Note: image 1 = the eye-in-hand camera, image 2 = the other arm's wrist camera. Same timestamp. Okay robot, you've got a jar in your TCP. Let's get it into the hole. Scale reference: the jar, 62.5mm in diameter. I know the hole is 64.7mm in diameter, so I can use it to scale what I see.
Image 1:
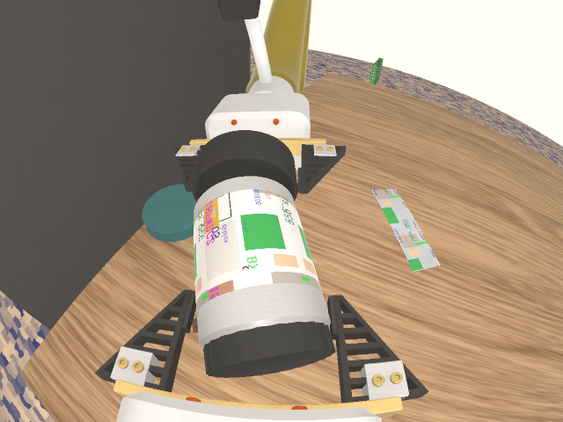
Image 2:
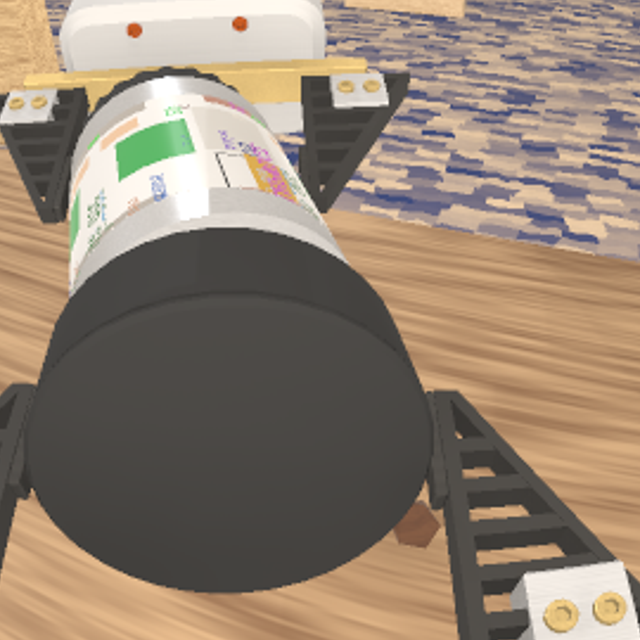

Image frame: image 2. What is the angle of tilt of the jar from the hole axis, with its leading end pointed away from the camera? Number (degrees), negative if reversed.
+6.0
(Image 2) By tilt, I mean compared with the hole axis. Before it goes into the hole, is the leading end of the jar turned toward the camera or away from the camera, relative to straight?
away
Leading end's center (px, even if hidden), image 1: (244, 211)
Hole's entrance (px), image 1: (244, 194)
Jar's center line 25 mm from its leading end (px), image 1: (249, 245)
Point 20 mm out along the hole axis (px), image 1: (244, 220)
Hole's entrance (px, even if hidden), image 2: (225, 388)
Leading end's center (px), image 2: (223, 348)
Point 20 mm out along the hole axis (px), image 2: (222, 331)
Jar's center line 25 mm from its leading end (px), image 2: (203, 279)
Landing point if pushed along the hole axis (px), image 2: (225, 388)
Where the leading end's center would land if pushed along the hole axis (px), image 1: (244, 194)
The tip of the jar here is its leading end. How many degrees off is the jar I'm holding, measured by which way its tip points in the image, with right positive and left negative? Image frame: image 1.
-7.4°
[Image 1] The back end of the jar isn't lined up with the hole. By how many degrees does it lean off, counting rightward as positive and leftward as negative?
+7.4°
